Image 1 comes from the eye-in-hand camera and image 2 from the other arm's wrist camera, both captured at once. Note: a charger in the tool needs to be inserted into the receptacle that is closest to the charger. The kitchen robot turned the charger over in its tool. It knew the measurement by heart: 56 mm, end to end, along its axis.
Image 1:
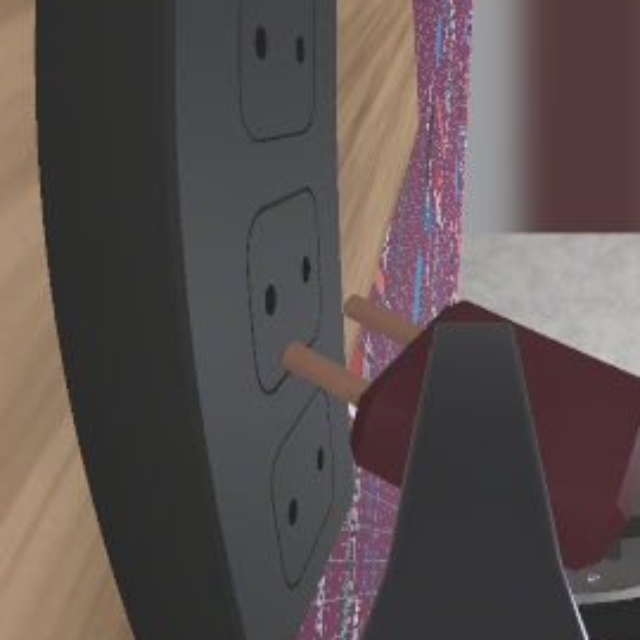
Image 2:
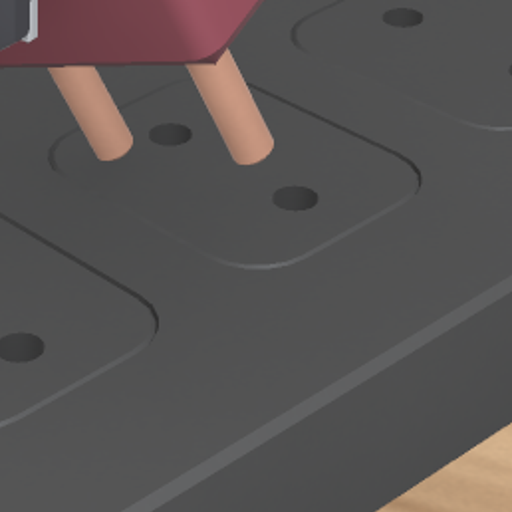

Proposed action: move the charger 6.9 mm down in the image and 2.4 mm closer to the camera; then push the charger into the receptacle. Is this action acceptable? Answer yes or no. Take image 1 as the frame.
No. That move goes the wrong way. Tilt the charger's rear end 24 deg up in the image and 8 deg farther from the camera, pivoting on its tip. Roll it 12 deg clockwise, as seen from its rear end. Move the charger 6.9 mm up in the image and 2.4 mm closer to the camera. Then push it straight in.
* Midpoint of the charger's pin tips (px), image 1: (319, 326)
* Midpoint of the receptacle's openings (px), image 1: (289, 283)
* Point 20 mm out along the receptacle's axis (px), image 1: (408, 287)
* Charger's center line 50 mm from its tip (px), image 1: (597, 461)
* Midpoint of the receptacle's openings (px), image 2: (230, 165)
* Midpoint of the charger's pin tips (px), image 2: (184, 152)
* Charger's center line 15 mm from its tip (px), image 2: (125, 40)
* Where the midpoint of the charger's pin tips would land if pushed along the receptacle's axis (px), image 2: (183, 191)
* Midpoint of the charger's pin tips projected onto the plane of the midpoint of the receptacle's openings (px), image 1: (292, 325)
